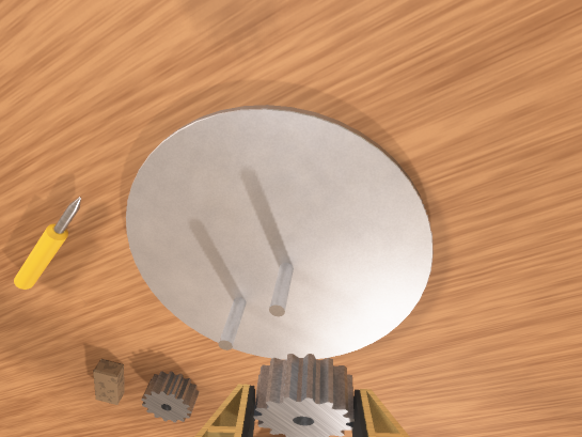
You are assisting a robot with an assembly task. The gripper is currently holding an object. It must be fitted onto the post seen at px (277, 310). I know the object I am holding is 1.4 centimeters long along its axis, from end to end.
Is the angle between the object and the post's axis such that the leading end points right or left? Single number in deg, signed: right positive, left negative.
-4

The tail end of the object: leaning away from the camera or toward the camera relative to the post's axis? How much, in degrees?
Away, 8°

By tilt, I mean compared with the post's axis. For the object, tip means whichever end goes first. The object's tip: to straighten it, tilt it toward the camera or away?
Away, by 8°.

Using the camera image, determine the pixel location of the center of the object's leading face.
(305,378)

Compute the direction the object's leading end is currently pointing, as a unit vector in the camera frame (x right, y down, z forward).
[0.07, -0.64, 0.76]

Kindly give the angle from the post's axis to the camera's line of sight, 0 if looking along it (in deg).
47°

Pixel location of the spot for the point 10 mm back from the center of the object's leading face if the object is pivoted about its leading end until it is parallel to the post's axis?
(302,406)

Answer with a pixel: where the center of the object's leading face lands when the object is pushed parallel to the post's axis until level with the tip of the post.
(312,315)
